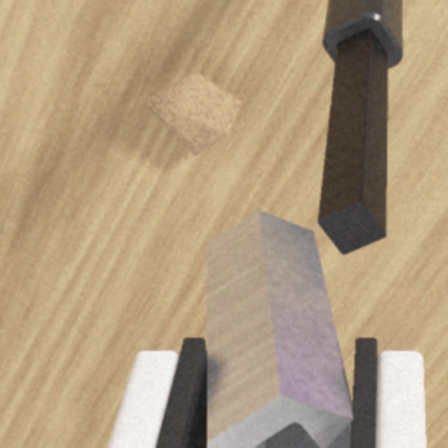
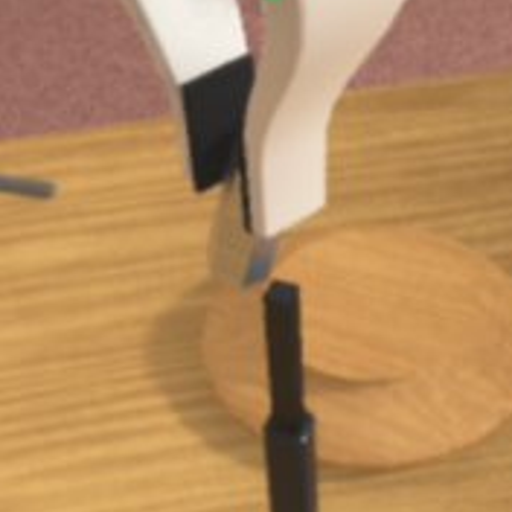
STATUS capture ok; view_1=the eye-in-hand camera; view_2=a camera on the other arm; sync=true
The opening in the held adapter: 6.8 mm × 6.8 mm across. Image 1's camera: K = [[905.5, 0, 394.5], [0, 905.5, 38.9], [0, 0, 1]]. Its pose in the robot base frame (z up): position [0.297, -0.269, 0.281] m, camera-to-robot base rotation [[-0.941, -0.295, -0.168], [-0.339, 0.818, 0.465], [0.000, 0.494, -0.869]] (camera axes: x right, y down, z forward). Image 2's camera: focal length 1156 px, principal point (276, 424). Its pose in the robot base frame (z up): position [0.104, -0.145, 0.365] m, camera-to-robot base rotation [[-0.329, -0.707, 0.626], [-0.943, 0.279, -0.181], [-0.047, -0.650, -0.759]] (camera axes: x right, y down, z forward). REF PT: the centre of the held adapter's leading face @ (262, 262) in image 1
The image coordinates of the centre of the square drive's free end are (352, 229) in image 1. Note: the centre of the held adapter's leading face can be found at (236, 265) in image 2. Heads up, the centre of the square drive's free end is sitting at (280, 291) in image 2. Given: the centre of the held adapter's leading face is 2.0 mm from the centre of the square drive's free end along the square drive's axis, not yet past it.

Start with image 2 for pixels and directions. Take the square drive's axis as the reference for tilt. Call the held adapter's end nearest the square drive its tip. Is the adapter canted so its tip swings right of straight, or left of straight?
Left
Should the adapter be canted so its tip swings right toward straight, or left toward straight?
Right
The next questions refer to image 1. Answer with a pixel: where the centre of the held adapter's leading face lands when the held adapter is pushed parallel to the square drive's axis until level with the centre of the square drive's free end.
(264, 250)
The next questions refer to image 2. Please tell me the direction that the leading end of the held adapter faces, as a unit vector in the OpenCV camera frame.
[-0.23, 0.61, 0.75]
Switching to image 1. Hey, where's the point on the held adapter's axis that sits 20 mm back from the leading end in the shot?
(274, 368)
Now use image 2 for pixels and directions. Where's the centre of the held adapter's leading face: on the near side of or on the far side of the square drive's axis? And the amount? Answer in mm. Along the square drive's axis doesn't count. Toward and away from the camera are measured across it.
Far side, 6.8 mm
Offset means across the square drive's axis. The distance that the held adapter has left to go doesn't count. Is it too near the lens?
No
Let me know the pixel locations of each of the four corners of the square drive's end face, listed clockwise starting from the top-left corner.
(272, 278), (300, 284), (289, 304), (261, 297)
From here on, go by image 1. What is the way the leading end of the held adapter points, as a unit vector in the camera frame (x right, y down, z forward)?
[-0.20, -0.30, 0.93]
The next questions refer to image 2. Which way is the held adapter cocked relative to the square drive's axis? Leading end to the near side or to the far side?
Far side
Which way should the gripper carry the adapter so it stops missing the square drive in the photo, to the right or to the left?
It should carry it to the right.
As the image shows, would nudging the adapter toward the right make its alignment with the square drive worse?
No
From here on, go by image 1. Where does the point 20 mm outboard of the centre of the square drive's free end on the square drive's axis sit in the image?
(344, 362)
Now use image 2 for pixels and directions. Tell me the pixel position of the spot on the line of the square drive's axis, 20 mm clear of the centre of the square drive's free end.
(276, 216)
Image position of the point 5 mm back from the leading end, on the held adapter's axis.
(241, 248)
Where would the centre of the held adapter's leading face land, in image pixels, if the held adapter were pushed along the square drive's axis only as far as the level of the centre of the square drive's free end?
(236, 272)
